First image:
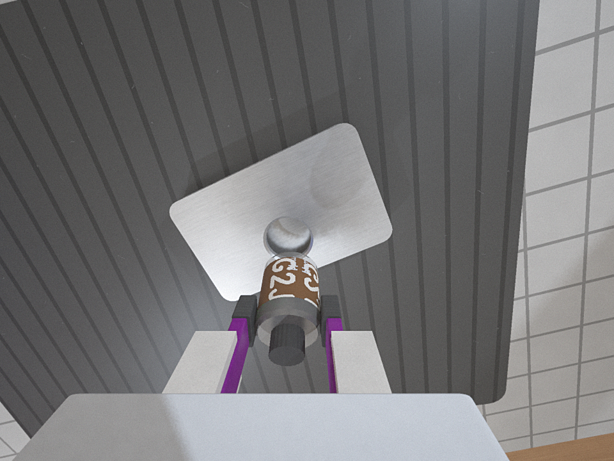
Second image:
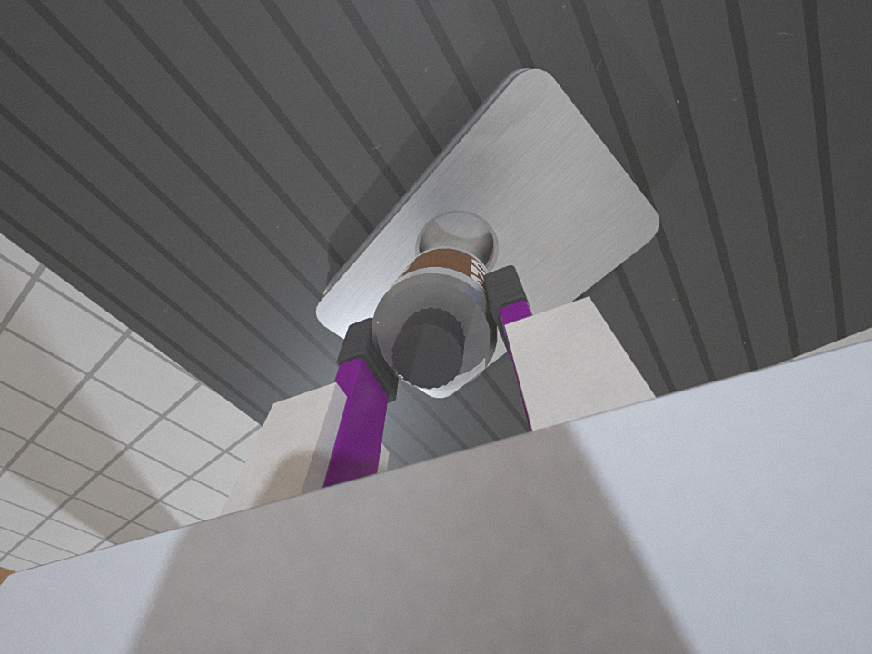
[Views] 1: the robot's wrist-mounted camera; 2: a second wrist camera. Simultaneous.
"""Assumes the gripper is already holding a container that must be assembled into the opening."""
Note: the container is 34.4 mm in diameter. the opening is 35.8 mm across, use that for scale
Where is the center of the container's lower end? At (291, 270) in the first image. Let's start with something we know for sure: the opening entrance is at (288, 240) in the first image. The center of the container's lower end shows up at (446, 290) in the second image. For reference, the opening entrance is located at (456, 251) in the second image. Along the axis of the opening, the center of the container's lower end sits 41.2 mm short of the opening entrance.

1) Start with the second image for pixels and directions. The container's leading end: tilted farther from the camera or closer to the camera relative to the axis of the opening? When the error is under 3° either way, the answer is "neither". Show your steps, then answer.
If it were straight, the container would be seen about 29° from end-on
It's seen about 16° from end-on
Its tail end leans 29 - 16 = 13° closer to the camera, so its leading end points farther from the camera
Answer: farther

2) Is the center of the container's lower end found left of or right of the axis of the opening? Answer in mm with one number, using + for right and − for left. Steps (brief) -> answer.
Leading end at (446, 290), opening at (456, 251)
Gap along the axis ≈ 41.2 mm
Pushed straight in, it lands at (444, 247)
Its miss has a component of 11.8 px left
Scale that way ≈ 2.14 px/mm
Offset = 11.8 / 2.14 = 5.5 mm
Answer: -5.5

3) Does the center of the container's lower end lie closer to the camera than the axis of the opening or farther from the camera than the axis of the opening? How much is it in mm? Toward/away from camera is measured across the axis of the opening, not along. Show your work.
The second image: leading end at (446, 290), opening at (456, 251)
The first image: leading end at (291, 270), opening at (288, 240)
Let g be the gap along the axis, d the offset away from the second image's camera, and s the offset to the right in the second image
s ≈ -5.5 mm
In the second image it looks 13.9 mm out along the axis: 0.4 g + 0.92 d + 0.03 s = 13.9
In the first image it looks 18.9 mm out along the axis: 0.39 g - 0.92 d - 0.11 s = 18.9
Solving: g = 41.0 mm, d = -2.5 mm
Answer: 2.5 mm closer

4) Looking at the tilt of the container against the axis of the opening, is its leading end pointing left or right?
right
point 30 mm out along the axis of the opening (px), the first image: (285, 256)
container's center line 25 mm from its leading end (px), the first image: (289, 300)
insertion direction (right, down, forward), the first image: [0.00, -0.35, 0.94]
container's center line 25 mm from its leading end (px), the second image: (440, 312)
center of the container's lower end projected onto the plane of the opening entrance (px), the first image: (294, 244)

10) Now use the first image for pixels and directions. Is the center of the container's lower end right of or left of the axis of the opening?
right

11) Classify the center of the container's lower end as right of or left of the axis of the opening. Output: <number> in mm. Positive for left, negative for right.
-5.1
